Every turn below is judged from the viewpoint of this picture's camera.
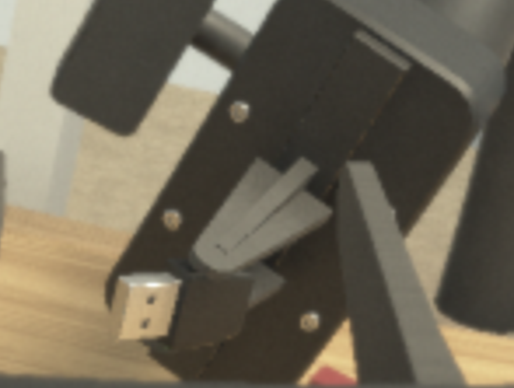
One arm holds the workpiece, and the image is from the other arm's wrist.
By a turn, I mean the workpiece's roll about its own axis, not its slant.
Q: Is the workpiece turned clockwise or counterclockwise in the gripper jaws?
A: Counterclockwise
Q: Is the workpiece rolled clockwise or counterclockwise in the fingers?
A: Counterclockwise
